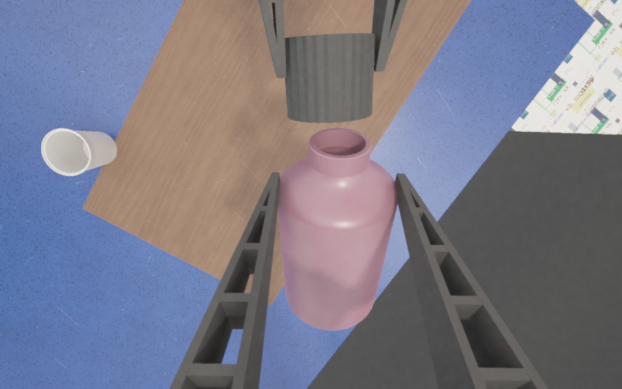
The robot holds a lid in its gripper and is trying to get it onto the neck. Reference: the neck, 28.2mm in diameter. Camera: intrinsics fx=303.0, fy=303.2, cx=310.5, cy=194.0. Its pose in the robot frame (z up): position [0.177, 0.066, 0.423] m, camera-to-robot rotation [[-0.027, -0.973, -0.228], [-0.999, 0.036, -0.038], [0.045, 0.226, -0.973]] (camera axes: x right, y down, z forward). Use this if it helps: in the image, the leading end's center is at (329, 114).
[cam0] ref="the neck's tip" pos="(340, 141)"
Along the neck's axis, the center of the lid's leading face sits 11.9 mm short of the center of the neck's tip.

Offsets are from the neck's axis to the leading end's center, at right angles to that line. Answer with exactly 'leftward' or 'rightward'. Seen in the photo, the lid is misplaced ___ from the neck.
leftward

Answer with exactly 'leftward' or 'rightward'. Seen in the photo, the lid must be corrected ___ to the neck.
rightward

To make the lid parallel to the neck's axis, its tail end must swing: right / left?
Right

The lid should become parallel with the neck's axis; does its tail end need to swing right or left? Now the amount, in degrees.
Right, 4°

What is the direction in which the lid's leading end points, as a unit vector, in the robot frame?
[-0.98, -0.02, -0.20]

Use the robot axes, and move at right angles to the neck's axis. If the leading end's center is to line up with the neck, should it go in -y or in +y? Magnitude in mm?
-y, 5.0 mm

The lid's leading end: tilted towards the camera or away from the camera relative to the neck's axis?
Towards

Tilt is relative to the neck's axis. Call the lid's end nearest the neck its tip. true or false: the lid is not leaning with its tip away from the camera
true

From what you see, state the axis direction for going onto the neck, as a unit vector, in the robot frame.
[-0.90, 0.00, -0.44]

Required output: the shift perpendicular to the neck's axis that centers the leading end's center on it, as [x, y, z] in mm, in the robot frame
[-1.1, -5.0, 2.2]

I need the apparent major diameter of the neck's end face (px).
61 px

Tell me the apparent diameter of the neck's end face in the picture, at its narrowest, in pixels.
30 px

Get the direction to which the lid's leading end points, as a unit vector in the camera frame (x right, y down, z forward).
[0.04, 0.91, 0.42]

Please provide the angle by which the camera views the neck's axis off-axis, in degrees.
61°

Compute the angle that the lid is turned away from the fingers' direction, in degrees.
15°

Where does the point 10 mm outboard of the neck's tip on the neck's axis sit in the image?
(341, 121)

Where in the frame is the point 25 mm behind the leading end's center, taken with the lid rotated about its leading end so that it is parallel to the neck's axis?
(331, 51)

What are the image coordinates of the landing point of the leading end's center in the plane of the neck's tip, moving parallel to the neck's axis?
(328, 139)
